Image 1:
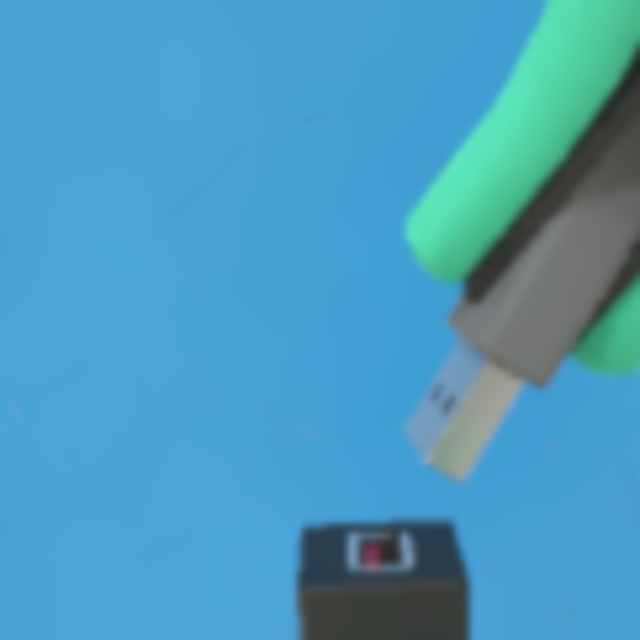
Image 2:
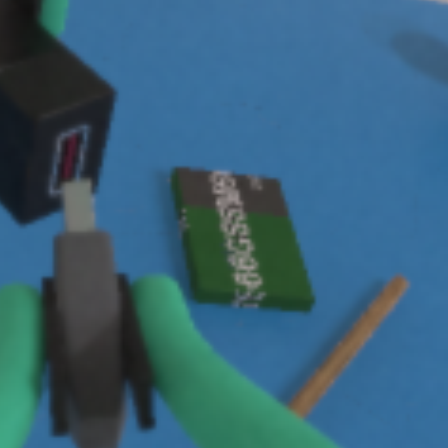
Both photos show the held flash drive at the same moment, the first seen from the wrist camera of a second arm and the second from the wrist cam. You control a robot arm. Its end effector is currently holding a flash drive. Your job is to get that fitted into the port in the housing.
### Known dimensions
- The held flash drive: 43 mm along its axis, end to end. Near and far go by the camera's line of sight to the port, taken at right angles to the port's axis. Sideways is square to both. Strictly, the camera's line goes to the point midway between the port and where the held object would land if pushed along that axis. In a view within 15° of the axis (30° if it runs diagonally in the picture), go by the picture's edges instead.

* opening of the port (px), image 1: [380, 550]
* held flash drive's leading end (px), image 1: [431, 457]
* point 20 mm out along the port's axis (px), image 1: [372, 357]
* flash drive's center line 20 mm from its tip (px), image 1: [534, 288]
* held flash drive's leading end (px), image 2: [76, 207]
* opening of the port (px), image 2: [68, 160]
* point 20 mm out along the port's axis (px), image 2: [144, 235]
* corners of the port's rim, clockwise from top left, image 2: [62, 137], [85, 128], [74, 182], [52, 192]
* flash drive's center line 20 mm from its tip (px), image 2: [86, 303]
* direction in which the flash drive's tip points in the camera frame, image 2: [-0.02, -0.68, 0.73]
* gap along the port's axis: 10 mm
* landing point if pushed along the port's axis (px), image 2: [41, 171]
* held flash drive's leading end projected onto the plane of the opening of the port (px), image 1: [434, 548]
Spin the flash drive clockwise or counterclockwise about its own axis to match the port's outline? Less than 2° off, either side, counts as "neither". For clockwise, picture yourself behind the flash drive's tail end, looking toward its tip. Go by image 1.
clockwise
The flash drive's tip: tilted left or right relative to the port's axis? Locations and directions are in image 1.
left
